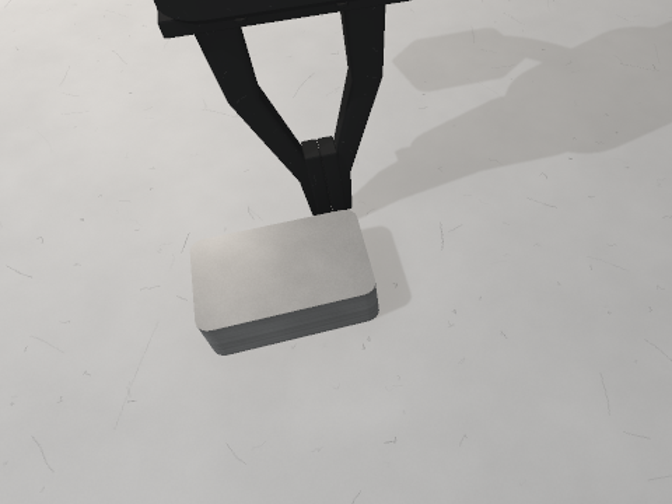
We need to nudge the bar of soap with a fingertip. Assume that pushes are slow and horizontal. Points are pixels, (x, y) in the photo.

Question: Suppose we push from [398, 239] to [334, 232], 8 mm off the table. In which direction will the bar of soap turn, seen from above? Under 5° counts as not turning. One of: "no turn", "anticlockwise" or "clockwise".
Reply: anticlockwise
